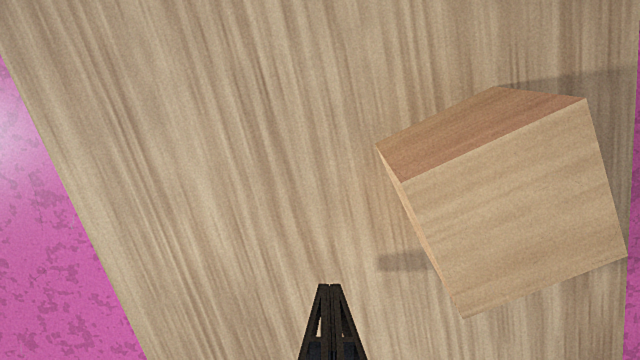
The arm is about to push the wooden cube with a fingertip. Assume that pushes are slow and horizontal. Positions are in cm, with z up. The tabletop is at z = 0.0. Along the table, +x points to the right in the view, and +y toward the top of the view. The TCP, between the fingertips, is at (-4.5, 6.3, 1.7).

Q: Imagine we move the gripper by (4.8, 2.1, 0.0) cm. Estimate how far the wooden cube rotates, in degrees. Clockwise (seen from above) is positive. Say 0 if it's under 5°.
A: -31
